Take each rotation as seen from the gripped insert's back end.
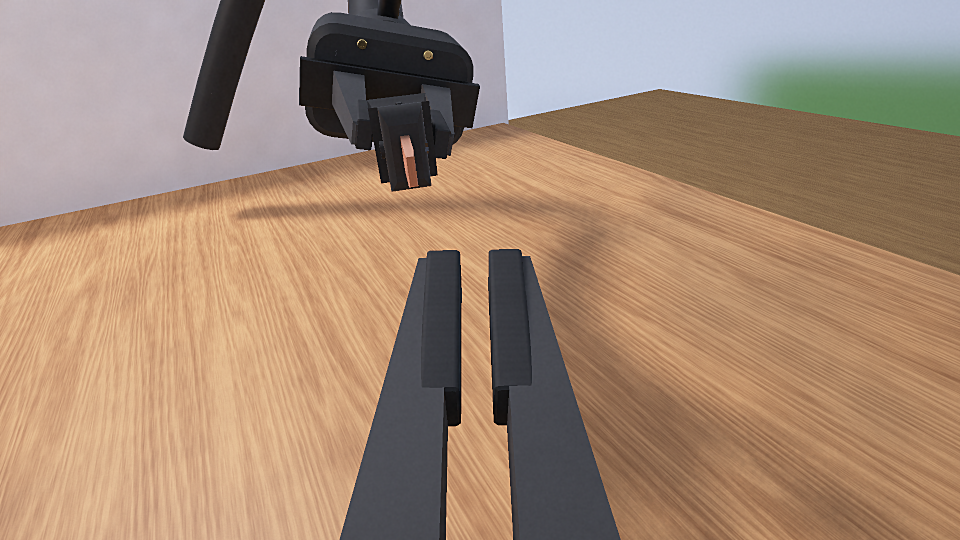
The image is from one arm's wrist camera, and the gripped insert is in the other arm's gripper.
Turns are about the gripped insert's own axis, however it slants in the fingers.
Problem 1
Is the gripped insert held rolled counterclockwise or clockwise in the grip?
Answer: Clockwise
